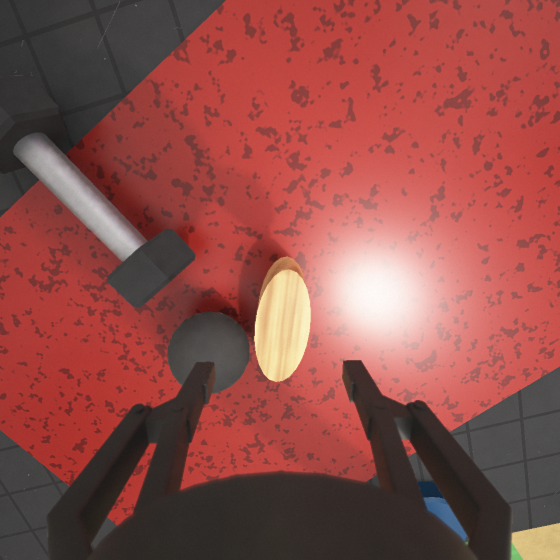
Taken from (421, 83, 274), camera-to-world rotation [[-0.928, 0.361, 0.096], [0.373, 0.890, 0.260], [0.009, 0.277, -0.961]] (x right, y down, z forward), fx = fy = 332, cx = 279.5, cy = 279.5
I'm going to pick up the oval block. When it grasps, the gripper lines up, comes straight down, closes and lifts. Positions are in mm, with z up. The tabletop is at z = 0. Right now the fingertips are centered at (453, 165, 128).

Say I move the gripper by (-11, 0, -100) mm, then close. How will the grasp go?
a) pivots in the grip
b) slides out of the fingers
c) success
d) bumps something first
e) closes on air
c

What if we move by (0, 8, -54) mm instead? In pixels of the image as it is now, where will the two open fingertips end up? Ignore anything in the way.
(235, 336) and (330, 335)

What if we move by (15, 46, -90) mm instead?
(242, 362) and (321, 361)

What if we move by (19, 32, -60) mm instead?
(224, 371) and (314, 369)

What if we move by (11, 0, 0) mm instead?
(194, 378) and (320, 377)

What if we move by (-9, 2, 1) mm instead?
(232, 369) and (360, 368)

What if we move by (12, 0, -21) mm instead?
(202, 357) and (314, 356)

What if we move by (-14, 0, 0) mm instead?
(241, 361) and (369, 359)

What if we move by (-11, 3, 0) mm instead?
(238, 368) and (365, 367)
